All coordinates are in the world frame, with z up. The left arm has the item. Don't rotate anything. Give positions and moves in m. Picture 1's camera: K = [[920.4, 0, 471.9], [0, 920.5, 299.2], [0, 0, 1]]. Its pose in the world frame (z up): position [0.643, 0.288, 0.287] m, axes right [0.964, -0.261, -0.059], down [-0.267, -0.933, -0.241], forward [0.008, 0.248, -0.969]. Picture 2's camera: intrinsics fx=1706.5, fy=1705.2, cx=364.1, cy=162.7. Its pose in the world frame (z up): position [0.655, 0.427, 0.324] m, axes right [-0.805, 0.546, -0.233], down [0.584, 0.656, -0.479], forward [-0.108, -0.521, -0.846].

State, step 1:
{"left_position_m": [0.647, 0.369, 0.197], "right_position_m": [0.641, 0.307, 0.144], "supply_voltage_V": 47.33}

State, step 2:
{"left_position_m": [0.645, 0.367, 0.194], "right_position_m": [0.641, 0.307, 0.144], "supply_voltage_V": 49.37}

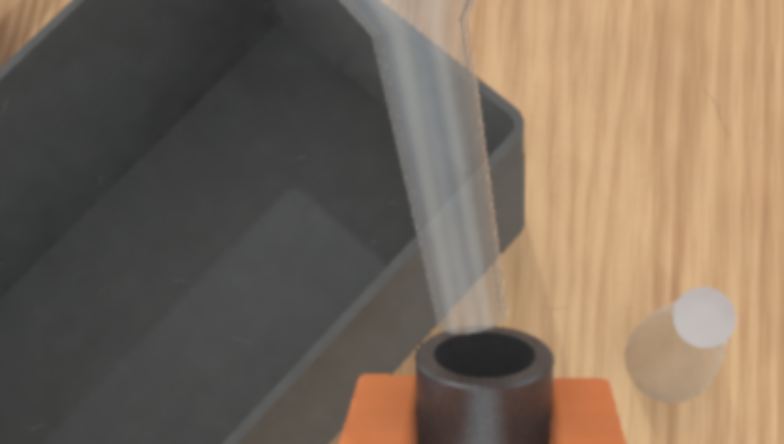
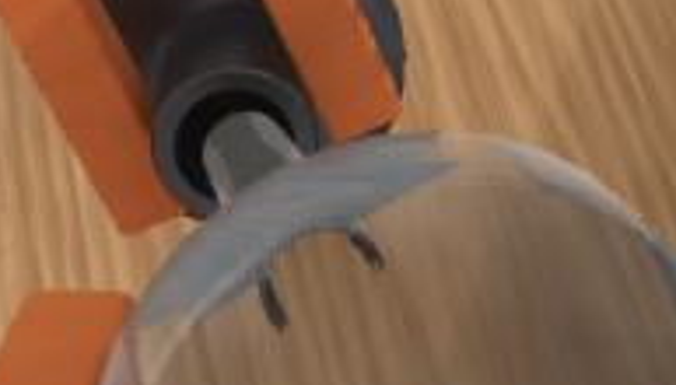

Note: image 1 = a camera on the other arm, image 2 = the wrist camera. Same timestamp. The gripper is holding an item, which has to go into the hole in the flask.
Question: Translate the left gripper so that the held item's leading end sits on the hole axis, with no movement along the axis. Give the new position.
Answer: [0.647, 0.367, 0.193]
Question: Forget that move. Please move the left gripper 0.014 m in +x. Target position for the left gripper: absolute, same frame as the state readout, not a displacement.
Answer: [0.659, 0.367, 0.194]
